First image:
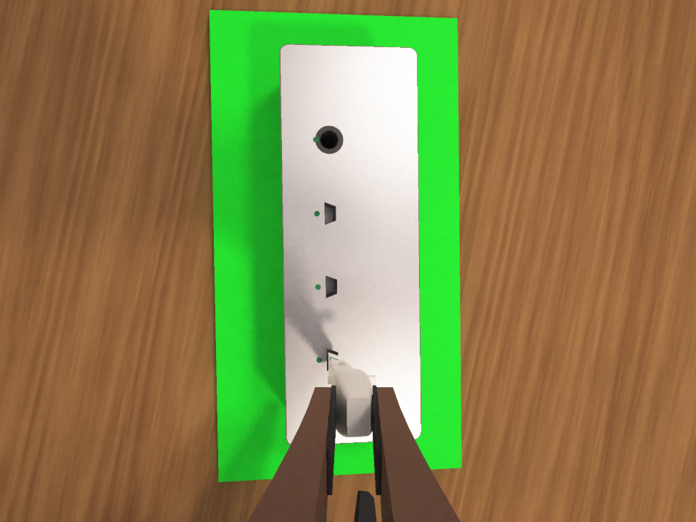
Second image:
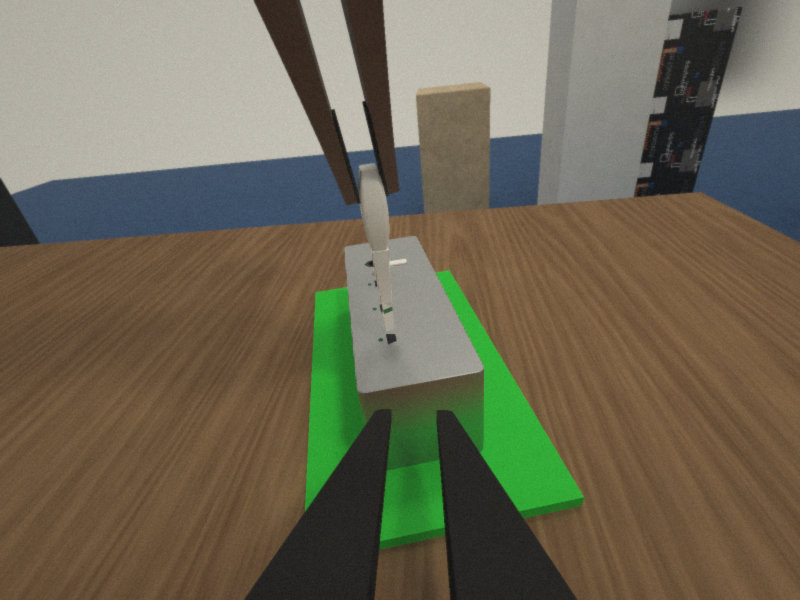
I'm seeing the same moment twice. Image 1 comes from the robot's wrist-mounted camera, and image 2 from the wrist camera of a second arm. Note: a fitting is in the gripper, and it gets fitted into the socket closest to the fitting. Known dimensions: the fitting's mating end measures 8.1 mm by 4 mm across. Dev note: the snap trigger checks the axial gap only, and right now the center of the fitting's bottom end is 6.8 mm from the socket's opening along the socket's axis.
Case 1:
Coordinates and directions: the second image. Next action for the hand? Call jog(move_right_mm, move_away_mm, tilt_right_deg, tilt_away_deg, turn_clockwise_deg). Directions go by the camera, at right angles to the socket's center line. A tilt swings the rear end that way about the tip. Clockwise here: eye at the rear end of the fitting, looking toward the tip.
jog(0.0, 0.1, 0, 0, 0)
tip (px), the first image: (333, 363)
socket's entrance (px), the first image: (332, 359)
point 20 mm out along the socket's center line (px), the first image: (337, 370)
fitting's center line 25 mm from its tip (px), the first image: (340, 378)
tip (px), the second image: (389, 326)
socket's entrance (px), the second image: (391, 338)
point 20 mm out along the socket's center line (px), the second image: (386, 300)
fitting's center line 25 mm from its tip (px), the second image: (382, 276)
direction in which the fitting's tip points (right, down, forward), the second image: [0.10, 0.85, 0.51]
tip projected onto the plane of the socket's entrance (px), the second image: (391, 338)
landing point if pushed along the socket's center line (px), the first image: (332, 359)
